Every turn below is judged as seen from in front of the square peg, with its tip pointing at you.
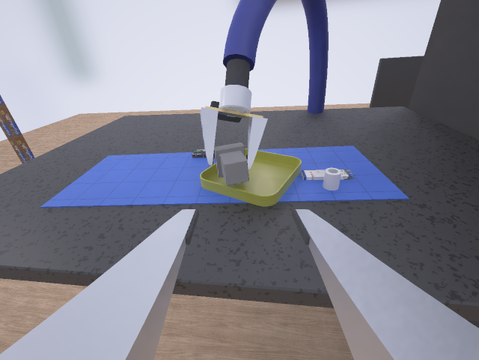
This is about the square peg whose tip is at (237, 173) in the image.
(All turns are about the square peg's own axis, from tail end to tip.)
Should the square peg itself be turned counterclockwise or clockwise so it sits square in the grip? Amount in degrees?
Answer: 18 deg clockwise
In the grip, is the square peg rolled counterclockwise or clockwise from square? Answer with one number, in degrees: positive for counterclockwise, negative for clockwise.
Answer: 18
